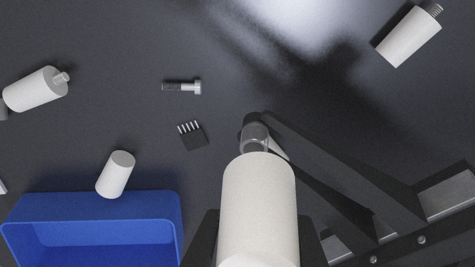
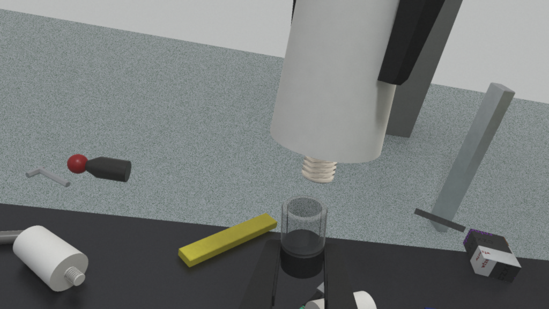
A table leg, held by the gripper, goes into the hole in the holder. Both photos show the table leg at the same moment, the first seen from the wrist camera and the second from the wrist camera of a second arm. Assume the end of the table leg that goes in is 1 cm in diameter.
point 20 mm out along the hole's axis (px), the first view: (251,179)
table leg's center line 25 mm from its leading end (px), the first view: (258,201)
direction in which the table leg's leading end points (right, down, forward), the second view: [-0.15, 0.91, 0.38]

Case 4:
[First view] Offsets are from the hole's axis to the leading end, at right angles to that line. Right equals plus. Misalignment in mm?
3.0 mm
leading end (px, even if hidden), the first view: (258,165)

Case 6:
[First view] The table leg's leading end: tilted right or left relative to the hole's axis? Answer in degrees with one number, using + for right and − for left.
-2

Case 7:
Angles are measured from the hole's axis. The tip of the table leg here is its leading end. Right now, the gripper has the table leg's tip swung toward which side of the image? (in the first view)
Left

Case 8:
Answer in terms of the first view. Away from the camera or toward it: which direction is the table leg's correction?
Away from the camera.
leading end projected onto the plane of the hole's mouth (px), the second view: (314,209)
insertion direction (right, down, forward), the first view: [0.09, -0.64, 0.76]
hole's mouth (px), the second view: (304,207)
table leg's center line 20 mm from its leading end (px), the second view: (330,111)

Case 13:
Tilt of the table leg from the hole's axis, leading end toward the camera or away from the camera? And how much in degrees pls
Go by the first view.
9° away
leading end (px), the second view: (317,176)
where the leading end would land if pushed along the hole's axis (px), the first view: (259,148)
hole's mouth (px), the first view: (253,150)

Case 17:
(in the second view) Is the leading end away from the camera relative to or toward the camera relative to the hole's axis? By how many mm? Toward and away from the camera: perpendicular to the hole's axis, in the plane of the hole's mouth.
1.2 mm toward

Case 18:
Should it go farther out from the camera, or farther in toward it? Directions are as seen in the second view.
Farther out from the camera, 1.2 mm.
